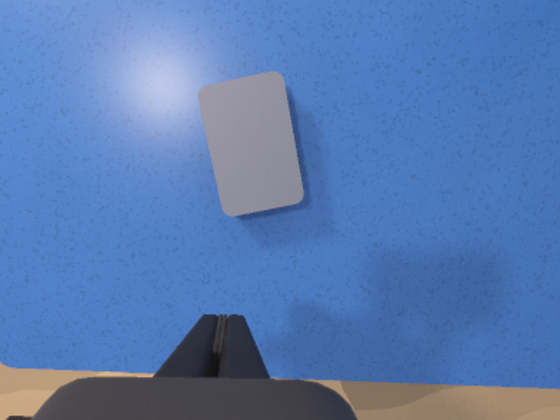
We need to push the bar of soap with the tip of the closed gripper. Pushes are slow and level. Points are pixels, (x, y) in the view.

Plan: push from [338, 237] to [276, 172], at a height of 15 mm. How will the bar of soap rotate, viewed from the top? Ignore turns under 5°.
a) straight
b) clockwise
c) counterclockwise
a
